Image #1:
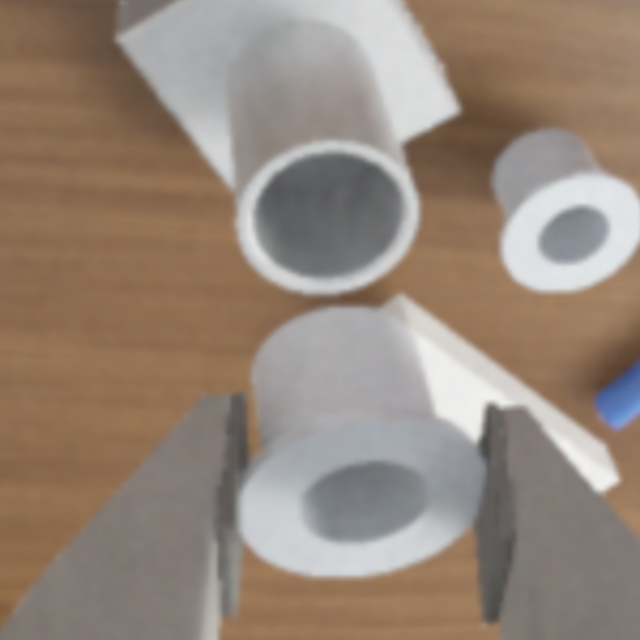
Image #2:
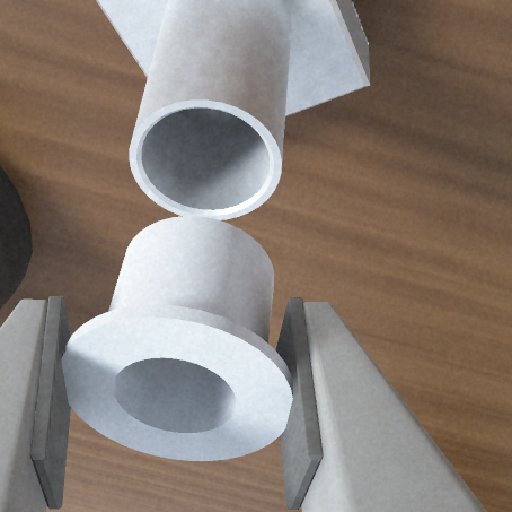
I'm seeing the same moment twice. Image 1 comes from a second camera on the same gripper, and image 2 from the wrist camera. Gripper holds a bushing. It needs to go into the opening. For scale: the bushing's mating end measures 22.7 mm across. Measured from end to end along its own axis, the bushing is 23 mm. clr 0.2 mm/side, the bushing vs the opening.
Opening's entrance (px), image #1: (328, 220)
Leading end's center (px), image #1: (337, 369)
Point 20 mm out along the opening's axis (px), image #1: (345, 301)
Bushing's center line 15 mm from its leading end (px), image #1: (354, 455)
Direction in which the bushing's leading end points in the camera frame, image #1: [-0.16, -0.67, 0.72]
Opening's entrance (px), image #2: (204, 165)
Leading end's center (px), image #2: (198, 275)
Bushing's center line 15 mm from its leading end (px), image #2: (183, 351)
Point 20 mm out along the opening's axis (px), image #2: (191, 248)
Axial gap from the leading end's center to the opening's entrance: 29 mm
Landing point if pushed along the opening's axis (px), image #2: (217, 147)
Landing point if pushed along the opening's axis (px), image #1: (314, 243)
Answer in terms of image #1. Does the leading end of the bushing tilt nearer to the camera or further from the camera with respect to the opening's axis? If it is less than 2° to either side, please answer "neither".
Nearer
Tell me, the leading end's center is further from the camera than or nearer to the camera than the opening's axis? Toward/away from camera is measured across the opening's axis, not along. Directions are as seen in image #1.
Further
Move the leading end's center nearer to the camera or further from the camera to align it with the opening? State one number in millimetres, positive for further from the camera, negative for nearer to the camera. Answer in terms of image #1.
-4
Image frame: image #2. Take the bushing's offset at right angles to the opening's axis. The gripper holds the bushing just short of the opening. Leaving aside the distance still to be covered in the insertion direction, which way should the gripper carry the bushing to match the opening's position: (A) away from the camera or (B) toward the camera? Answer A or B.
A
